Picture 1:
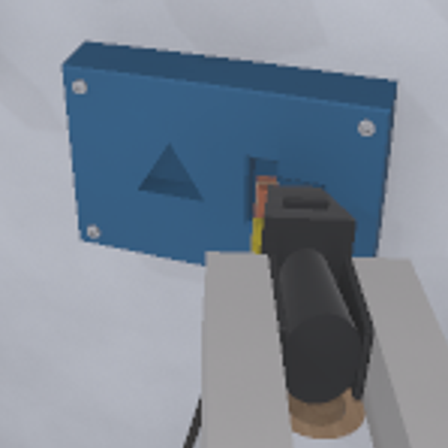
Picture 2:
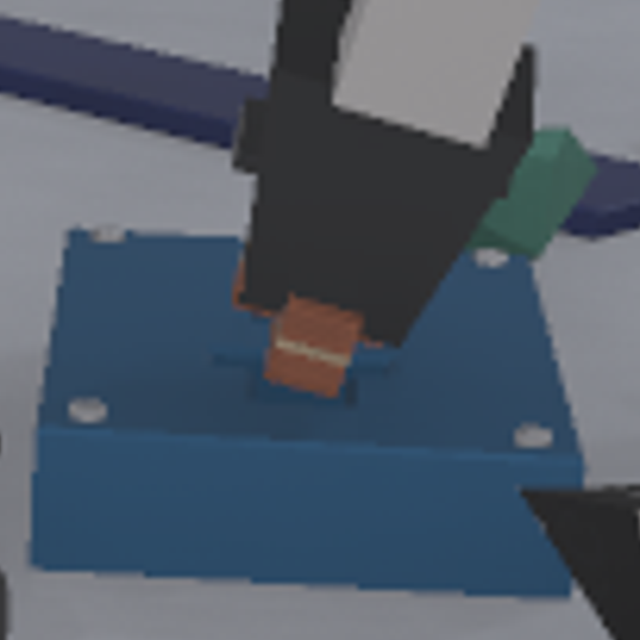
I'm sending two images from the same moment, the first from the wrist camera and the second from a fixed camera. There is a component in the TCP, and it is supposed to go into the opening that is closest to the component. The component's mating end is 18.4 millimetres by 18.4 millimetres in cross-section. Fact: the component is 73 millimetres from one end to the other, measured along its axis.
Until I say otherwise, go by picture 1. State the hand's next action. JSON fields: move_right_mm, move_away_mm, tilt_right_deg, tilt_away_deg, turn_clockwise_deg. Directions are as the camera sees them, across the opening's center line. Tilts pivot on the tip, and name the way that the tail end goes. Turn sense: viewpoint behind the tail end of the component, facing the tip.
{"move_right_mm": -2.2, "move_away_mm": 0.5, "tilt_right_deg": -14, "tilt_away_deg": 17, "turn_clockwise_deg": -1}
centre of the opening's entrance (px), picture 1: [284, 198]
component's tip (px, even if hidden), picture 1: [288, 208]
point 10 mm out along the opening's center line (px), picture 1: [275, 219]
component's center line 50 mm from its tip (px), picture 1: [308, 301]
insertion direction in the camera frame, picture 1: [0.42, -0.50, 0.76]
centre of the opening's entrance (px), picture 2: [301, 376]
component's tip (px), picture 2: [303, 346]
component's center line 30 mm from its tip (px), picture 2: [382, 126]
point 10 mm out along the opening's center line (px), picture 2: [307, 292]
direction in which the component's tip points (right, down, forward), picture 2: [-0.26, 0.70, 0.67]
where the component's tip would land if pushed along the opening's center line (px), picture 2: [301, 382]
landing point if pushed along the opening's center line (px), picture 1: [292, 199]

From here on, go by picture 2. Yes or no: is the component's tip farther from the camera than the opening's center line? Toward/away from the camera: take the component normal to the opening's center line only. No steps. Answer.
no

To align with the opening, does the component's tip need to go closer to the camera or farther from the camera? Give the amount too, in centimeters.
farther, 0.22 cm
